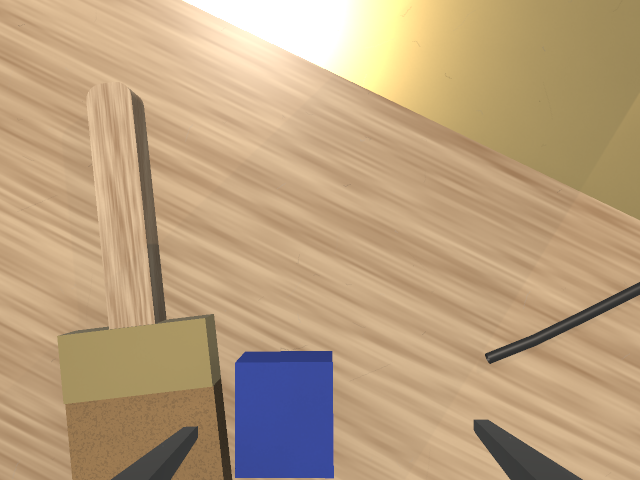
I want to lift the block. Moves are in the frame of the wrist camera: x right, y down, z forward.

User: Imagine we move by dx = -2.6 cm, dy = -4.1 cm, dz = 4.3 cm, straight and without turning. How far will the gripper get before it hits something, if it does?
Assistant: About 3.9 cm

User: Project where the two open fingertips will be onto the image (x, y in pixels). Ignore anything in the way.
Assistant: (163, 291) and (375, 284)

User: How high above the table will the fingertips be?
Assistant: -0.4 cm

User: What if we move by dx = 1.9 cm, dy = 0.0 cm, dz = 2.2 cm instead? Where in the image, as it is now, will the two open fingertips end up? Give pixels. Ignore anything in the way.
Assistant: (266, 406) and (505, 400)

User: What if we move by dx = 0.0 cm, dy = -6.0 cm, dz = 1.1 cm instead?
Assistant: (206, 246) and (462, 237)
